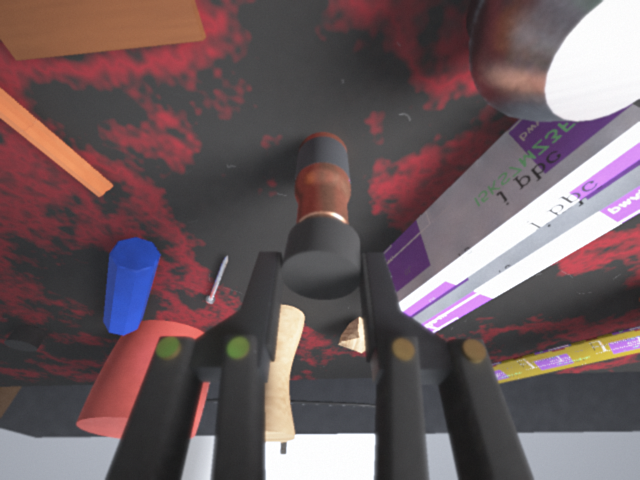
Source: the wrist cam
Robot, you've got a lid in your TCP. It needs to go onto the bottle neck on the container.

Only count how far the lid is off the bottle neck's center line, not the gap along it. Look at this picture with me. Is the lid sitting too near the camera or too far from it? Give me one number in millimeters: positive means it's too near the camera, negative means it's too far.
+1.5 mm

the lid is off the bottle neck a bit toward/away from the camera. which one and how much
toward, 1.5 mm

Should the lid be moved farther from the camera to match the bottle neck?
Yes

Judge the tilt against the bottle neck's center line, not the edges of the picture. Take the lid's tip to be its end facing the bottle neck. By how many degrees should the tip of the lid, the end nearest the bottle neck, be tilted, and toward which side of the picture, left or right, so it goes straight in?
4° to the left

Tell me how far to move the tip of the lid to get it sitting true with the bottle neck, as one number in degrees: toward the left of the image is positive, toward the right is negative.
4°
